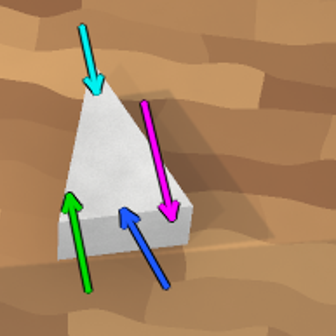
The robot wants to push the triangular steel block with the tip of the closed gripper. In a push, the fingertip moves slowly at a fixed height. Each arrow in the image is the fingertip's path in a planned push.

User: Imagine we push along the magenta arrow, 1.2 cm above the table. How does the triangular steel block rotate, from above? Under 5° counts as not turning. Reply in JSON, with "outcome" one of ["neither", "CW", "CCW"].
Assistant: {"outcome": "CW"}
